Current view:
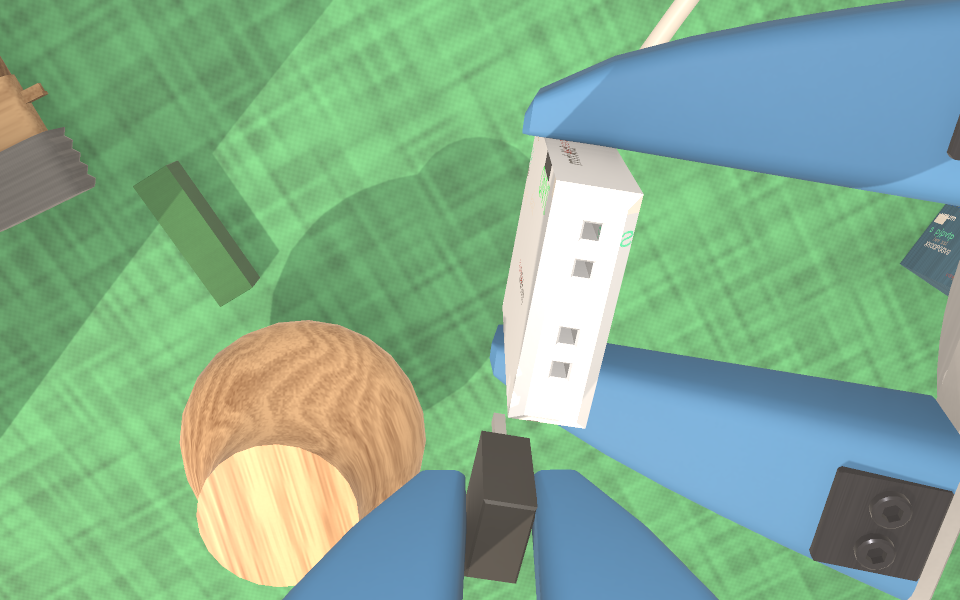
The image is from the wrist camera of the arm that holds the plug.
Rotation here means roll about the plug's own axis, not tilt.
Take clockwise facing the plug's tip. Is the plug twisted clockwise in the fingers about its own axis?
No

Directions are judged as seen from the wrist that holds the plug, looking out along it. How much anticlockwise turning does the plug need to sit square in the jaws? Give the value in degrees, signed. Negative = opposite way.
12

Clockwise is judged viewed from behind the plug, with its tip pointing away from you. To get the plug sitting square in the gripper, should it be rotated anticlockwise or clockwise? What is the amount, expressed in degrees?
12 degrees anticlockwise
